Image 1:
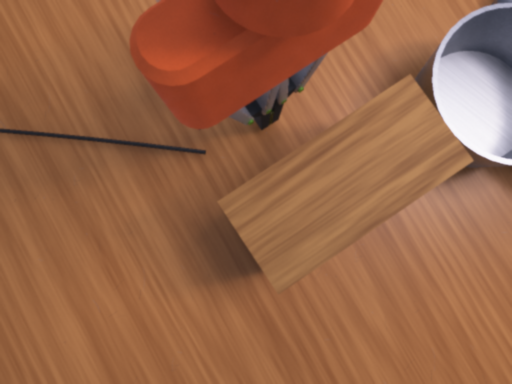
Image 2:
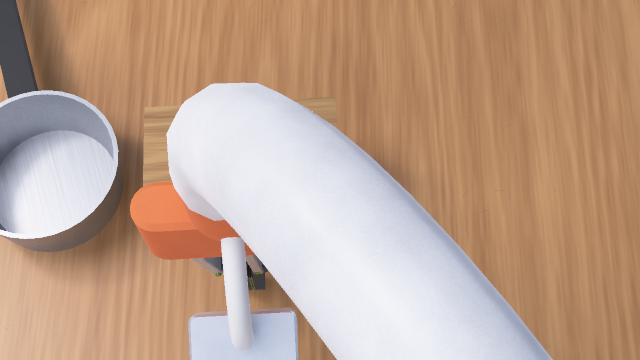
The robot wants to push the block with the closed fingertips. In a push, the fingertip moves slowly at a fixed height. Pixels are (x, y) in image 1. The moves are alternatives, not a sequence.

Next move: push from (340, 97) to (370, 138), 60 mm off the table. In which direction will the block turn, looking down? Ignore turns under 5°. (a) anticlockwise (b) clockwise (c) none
b

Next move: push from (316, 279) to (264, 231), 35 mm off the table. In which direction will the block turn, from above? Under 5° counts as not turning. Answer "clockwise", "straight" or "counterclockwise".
clockwise

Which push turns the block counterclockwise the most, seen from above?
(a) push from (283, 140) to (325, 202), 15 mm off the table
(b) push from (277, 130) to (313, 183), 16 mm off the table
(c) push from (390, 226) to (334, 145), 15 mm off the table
(c)
